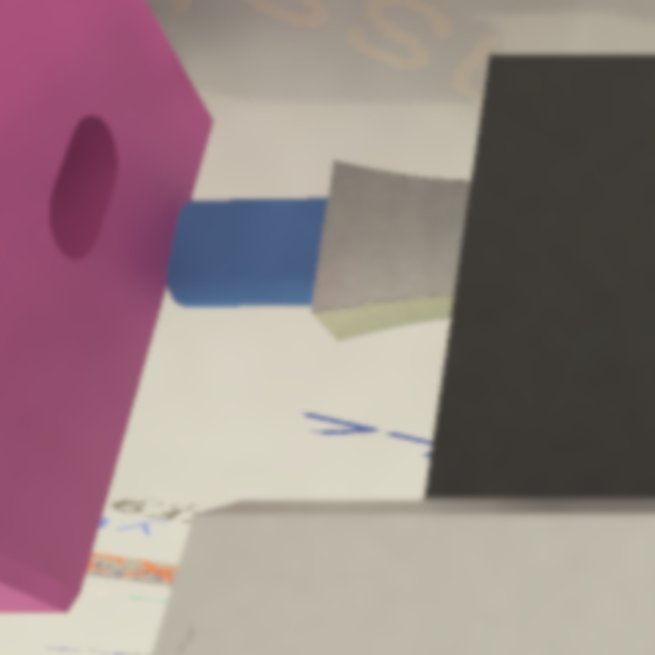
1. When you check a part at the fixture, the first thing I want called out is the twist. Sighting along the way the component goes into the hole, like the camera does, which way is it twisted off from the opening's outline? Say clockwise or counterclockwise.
counterclockwise
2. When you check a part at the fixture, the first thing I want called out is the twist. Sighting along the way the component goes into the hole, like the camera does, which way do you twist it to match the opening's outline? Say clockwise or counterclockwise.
clockwise
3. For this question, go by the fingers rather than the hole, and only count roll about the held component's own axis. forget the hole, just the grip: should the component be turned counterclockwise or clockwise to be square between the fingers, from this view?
clockwise
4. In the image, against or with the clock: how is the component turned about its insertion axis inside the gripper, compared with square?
against the clock
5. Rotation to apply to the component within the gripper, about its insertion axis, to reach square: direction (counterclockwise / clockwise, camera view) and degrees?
clockwise, 15°
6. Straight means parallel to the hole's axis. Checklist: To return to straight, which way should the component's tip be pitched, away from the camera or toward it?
The tip should be pitched 2° toward the camera.
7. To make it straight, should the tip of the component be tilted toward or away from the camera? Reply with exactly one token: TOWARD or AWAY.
TOWARD
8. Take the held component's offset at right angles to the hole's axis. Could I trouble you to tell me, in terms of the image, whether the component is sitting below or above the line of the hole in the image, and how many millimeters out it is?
Below, 4.3 mm
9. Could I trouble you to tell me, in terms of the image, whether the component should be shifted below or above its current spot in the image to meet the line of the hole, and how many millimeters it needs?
Above, 4.3 mm
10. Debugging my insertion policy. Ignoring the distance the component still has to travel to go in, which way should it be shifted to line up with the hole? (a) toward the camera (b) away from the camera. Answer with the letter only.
a
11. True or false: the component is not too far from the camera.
False
